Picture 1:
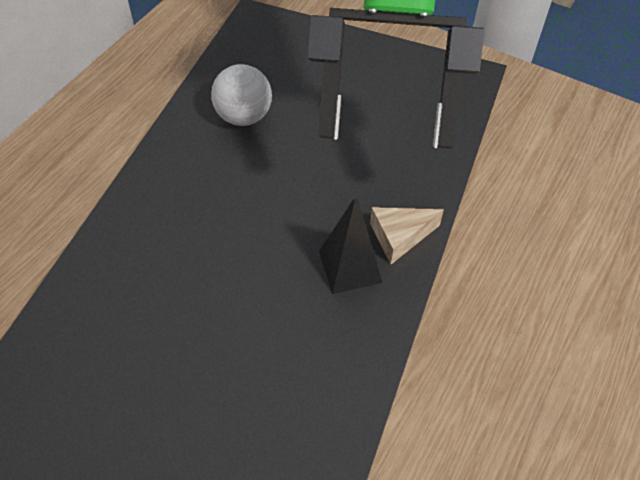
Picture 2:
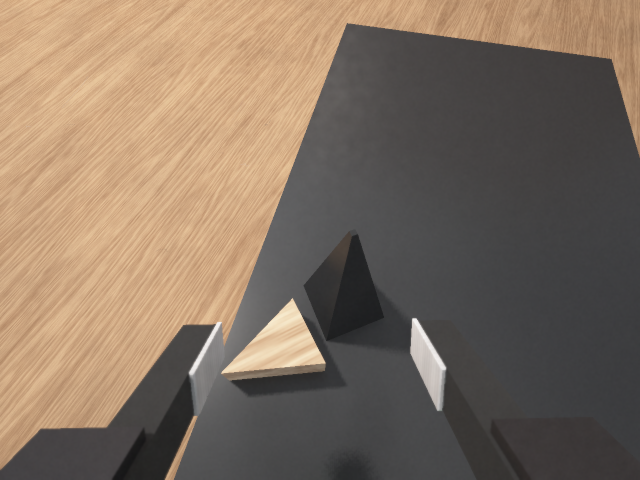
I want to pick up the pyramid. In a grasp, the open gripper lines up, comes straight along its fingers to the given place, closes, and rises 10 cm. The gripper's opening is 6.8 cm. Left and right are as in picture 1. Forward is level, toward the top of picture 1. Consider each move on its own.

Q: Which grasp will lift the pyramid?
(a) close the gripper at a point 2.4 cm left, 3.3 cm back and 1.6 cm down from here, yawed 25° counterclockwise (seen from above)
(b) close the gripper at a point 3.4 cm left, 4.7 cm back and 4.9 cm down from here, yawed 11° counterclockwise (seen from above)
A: (b)

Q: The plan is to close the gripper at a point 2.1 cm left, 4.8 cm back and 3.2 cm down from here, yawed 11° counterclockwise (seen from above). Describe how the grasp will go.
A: It's held firmly, and lifts cleanly.

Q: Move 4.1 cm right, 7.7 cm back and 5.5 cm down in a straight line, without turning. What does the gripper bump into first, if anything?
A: The pyramid
